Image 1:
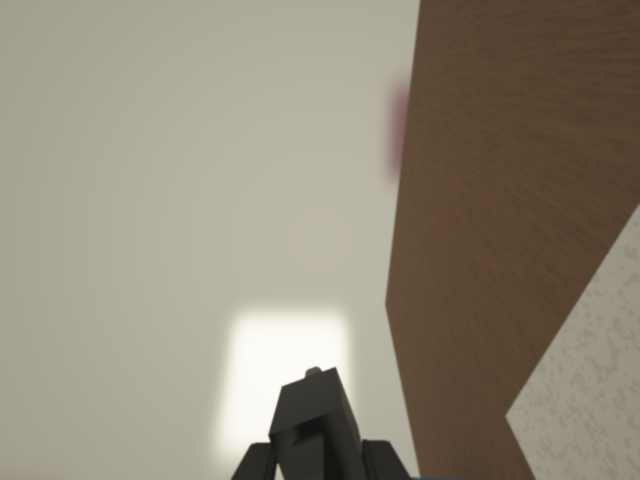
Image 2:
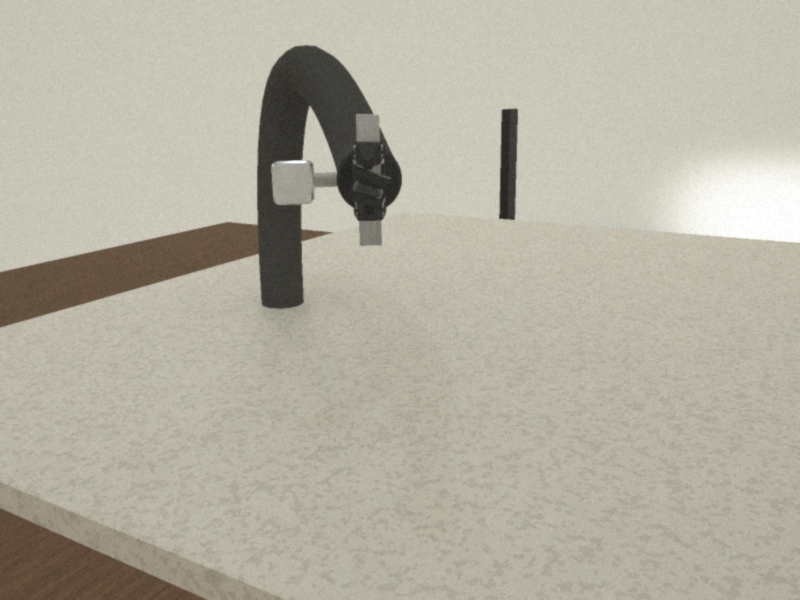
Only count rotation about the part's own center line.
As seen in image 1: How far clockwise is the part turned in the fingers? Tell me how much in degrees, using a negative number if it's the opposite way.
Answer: -19
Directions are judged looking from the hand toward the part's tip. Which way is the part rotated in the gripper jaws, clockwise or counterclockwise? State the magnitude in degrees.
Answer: counterclockwise, 19 degrees
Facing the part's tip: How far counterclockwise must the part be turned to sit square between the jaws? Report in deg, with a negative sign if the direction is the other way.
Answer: 19
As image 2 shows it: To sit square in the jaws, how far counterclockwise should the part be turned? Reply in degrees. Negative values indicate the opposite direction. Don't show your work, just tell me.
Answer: 19
